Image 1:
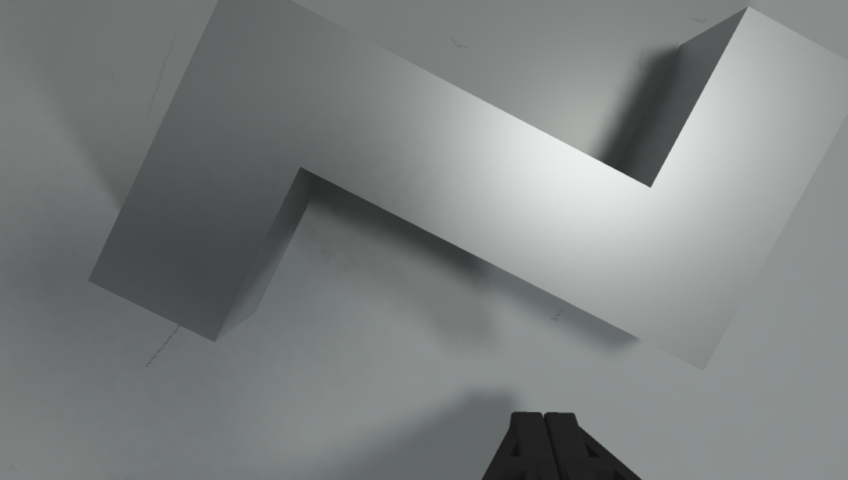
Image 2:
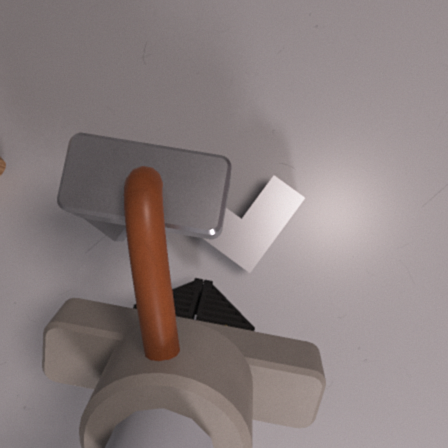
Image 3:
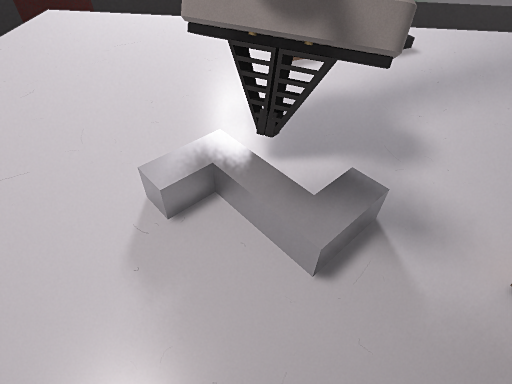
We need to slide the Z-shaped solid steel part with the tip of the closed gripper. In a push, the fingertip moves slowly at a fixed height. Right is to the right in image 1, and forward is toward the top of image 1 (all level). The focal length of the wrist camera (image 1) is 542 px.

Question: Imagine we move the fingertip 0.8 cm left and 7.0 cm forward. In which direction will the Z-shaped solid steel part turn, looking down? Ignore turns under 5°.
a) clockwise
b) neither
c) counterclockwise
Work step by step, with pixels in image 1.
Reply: The push goes from (537, 443) to (502, 73).
In image 1, it goes mostly up.
The center of mass is at (469, 179).
The push's line passes right of the center of mass.
Pushing up, right of the center of mass, turns it counterclockwise.
Answer: c

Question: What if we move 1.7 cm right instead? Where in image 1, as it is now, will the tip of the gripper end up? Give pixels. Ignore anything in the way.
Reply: (627, 442)

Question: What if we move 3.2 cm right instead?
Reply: (703, 444)
